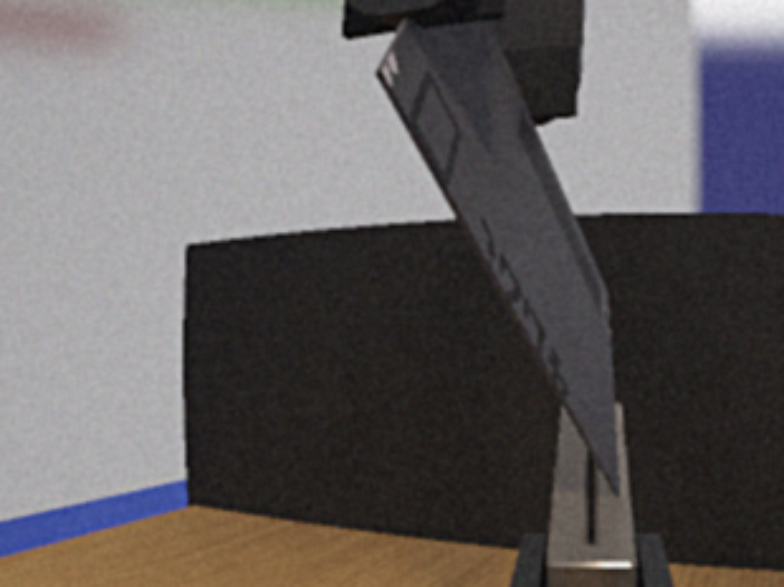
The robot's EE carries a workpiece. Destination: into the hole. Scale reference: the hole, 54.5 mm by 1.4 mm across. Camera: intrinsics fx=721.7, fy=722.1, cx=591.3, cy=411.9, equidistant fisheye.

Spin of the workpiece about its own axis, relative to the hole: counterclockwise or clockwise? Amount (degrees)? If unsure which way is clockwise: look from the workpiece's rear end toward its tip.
clockwise, 3°
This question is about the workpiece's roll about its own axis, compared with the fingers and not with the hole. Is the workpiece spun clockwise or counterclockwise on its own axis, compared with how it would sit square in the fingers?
clockwise
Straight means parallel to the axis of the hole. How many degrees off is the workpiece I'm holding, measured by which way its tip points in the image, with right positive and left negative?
18°
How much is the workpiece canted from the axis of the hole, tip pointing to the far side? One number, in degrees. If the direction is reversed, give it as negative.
30
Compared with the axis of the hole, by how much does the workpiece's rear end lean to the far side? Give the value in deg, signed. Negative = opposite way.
-30
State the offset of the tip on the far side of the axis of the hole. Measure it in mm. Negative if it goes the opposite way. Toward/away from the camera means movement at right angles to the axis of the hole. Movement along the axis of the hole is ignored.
11
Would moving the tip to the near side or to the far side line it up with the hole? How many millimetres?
near side, 11 mm
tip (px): [611, 384]
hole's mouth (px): [591, 466]
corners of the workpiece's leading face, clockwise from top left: [604, 299], [608, 298], [620, 490], [615, 491]
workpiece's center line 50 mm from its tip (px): [519, 190]
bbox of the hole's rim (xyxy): [587, 414, 595, 539]
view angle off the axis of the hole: 63°
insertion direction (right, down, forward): [0.00, 0.92, 0.39]
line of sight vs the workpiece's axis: 43°
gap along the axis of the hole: 13 mm
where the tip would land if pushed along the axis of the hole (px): [610, 442]
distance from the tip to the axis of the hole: 12 mm
